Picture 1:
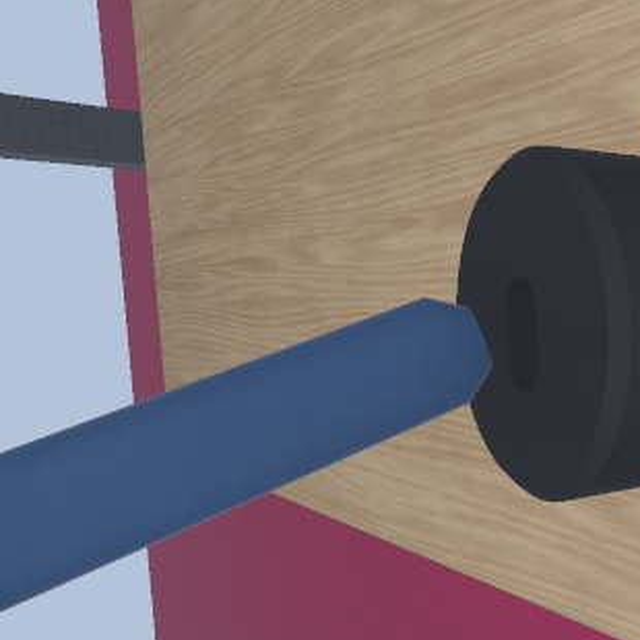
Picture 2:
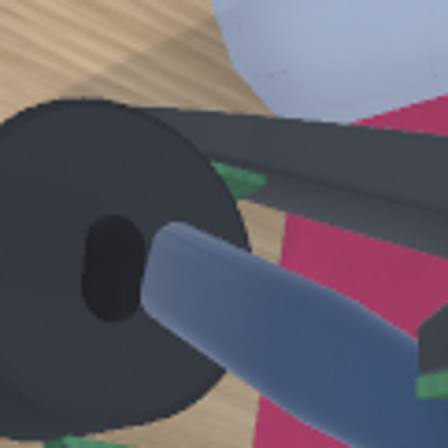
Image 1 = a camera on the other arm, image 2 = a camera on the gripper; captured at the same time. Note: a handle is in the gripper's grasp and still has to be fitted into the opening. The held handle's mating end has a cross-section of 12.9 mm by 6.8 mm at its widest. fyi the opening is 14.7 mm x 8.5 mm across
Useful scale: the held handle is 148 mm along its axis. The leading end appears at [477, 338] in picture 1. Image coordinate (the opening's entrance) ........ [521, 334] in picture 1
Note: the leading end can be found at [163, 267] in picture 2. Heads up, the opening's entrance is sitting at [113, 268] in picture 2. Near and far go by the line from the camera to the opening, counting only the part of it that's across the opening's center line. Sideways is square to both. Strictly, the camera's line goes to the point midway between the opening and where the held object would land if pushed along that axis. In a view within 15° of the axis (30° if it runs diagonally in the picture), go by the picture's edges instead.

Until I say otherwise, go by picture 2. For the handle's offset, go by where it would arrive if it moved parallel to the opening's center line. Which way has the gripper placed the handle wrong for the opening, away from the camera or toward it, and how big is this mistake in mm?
Away from the camera, 3.4 mm.
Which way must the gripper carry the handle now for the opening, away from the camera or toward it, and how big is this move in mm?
Toward the camera, 3.4 mm.
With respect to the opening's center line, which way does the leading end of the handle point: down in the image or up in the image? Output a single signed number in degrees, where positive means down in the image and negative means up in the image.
-12.8
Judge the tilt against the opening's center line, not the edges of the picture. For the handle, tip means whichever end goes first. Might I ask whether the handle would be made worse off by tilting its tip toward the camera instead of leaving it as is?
No
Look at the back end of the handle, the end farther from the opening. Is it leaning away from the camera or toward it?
Toward it
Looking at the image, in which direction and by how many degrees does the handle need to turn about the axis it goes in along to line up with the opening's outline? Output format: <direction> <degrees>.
counterclockwise 2.7
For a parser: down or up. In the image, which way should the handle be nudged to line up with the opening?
up
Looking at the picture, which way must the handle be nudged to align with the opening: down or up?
Up
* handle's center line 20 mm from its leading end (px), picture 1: [303, 409]
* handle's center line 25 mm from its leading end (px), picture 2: [218, 298]
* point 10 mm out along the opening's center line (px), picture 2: [141, 256]
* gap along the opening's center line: 0.0075 m
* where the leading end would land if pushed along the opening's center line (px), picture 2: [142, 276]
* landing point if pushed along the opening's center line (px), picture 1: [536, 335]
